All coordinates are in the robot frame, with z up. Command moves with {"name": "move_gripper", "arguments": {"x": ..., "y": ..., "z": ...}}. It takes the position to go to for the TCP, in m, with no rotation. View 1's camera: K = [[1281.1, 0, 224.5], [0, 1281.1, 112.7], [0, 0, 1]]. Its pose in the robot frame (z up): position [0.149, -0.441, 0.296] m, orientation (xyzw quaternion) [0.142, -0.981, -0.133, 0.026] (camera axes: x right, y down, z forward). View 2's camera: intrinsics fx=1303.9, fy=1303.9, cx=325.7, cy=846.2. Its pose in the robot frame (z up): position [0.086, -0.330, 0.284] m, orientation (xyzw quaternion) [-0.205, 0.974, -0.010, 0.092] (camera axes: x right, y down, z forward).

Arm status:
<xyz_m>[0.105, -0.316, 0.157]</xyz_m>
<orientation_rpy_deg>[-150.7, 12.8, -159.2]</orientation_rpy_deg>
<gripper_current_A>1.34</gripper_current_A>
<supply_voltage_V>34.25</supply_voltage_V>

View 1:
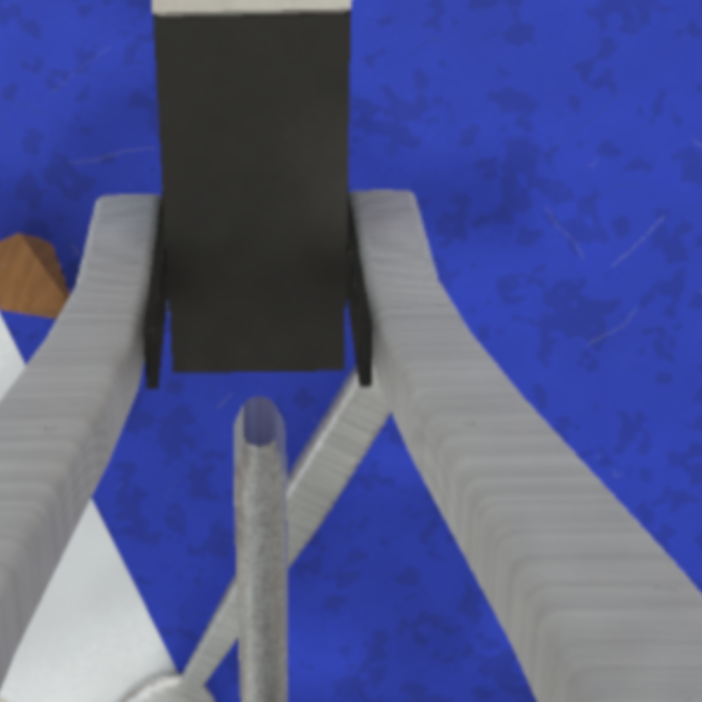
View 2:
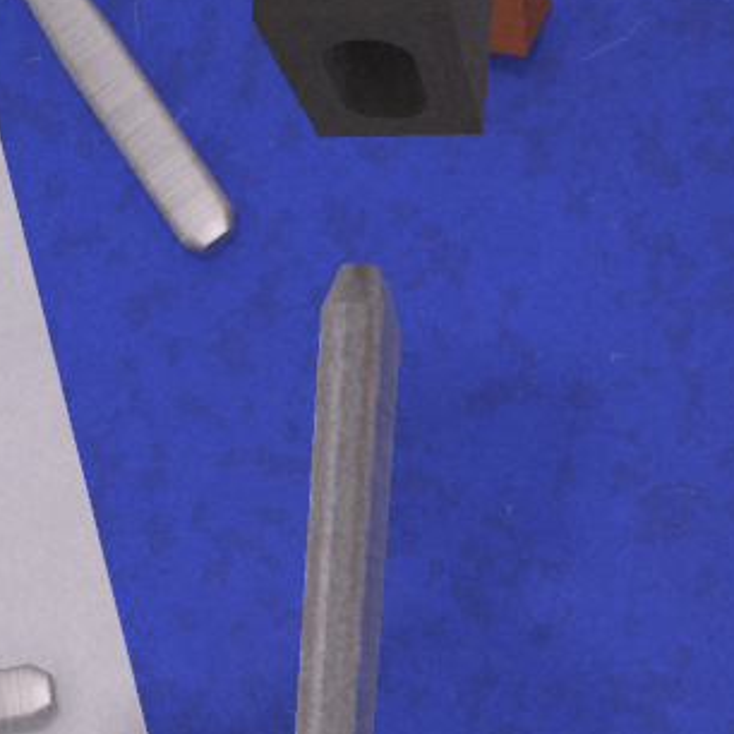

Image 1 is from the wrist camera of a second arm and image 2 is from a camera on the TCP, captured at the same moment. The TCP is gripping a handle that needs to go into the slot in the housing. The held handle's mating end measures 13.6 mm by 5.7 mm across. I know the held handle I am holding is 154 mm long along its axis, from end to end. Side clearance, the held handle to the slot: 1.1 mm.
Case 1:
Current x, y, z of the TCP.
[0.105, -0.316, 0.157]
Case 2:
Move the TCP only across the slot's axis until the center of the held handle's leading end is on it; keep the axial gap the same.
{"name": "move_gripper", "arguments": {"x": 0.105, "y": -0.316, "z": 0.157}}
